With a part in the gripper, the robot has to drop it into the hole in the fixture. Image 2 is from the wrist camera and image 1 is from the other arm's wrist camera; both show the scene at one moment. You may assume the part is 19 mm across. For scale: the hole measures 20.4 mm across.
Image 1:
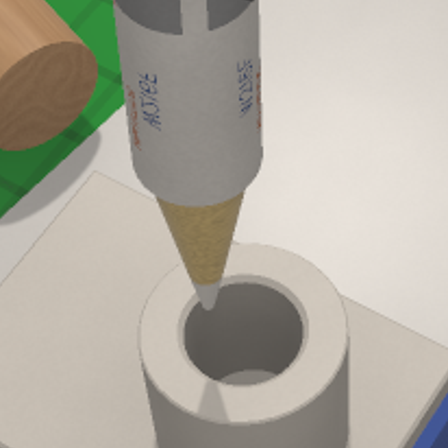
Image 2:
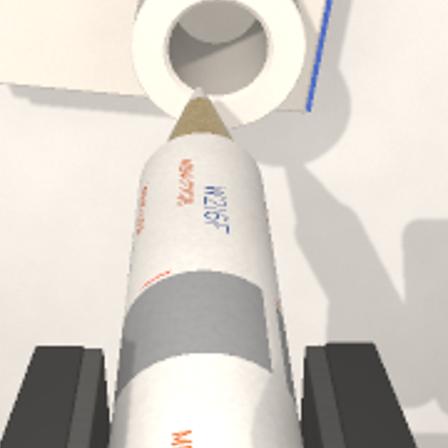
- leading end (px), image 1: (208, 305)
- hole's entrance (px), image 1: (242, 330)
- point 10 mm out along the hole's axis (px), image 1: (239, 298)
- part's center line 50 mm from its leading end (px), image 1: (193, 105)
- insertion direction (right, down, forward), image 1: [0.03, 0.55, 0.84]
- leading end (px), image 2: (199, 91)
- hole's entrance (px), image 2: (218, 51)
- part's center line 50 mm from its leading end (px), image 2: (201, 226)
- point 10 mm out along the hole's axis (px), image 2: (218, 71)
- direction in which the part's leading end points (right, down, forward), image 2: [0.02, -0.50, 0.87]
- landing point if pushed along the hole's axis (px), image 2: (199, 69)
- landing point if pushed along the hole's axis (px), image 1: (212, 339)
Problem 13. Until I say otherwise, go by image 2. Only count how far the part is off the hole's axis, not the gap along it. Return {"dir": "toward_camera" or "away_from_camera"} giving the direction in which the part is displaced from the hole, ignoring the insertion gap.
{"dir": "away_from_camera"}
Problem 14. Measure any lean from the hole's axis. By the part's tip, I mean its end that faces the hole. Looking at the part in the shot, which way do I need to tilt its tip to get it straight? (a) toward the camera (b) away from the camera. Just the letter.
a
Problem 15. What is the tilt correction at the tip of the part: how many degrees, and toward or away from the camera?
2° toward the camera
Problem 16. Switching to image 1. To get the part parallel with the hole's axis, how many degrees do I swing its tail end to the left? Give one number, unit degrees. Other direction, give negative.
2
